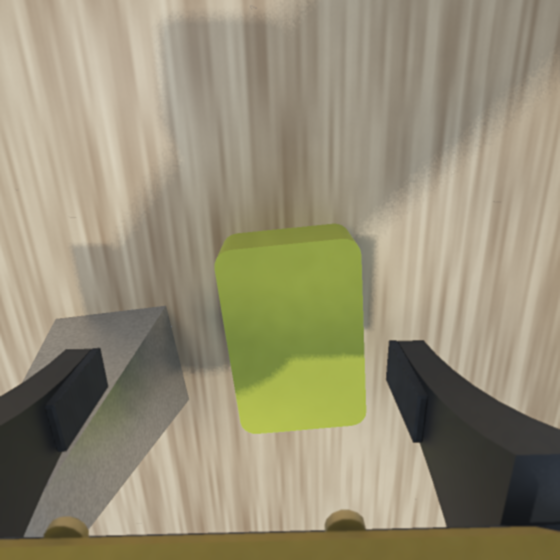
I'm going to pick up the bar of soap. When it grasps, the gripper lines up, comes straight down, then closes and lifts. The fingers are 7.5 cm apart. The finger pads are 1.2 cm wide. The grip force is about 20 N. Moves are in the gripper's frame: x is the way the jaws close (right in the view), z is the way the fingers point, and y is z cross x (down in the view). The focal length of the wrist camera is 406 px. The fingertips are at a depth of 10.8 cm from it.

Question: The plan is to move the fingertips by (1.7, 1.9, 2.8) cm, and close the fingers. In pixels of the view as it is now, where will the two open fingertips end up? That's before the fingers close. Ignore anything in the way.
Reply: (197, 368) and (412, 362)

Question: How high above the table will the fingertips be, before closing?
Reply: 3.2 cm

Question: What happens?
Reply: The fingers miss it, and close on air.
